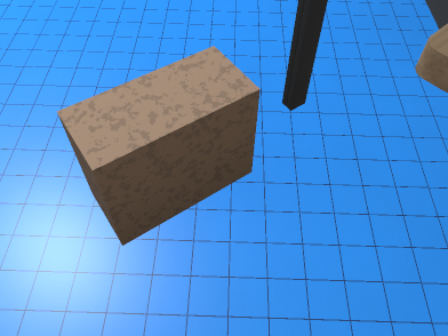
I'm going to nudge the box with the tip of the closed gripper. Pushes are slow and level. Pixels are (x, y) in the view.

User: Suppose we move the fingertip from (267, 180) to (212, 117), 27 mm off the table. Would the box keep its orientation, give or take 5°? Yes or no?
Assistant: No
